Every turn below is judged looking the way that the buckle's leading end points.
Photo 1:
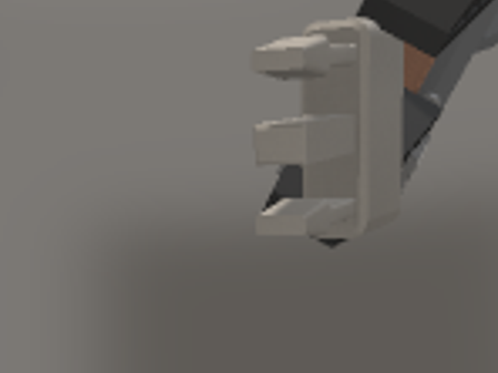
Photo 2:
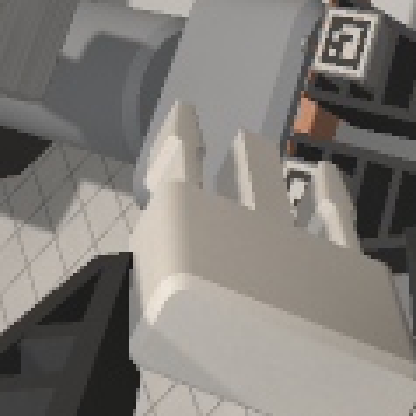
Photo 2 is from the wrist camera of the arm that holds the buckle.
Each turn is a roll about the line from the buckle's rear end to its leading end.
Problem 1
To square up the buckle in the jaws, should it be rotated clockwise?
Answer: No
